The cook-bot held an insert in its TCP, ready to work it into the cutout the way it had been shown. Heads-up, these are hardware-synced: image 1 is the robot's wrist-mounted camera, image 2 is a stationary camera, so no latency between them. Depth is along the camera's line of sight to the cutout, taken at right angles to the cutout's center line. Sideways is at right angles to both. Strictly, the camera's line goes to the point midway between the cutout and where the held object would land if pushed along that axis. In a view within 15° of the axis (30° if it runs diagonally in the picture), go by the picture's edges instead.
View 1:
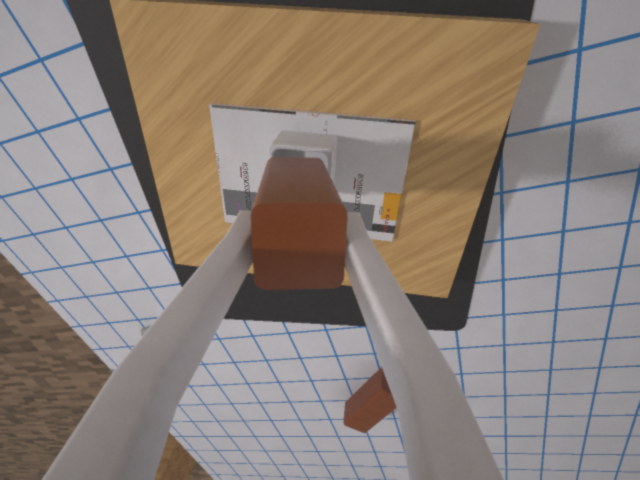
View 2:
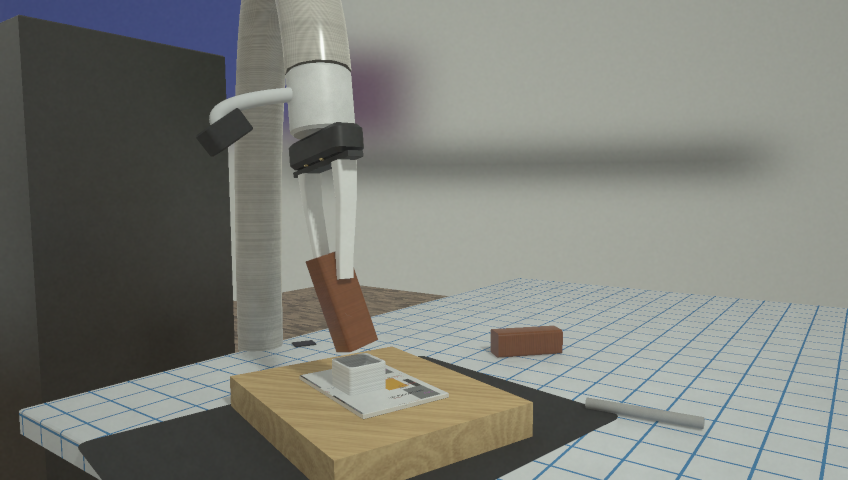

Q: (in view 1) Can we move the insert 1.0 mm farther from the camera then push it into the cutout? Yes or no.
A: No. Swing the insert's tail end 6 deg left and 17 deg farther from the camera, pivoting on its leading end. Then make that move, and guide it straight in.
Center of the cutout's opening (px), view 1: (300, 177)
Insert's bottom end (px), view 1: (295, 185)
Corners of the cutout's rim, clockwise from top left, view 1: (272, 148), (328, 153), (325, 203), (274, 197)
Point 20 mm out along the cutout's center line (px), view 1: (293, 191)
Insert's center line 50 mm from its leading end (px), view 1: (297, 211)
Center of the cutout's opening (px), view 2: (358, 360)
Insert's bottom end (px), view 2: (357, 345)
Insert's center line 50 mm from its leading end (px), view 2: (340, 297)
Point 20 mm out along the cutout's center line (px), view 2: (358, 339)
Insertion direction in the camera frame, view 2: [0.01, 1.00, 0.09]
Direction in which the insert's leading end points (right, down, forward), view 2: [0.32, 0.95, 0.04]
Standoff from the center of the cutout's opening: 14.4 mm
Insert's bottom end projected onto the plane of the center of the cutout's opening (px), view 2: (357, 360)
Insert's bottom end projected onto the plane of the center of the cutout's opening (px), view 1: (300, 175)
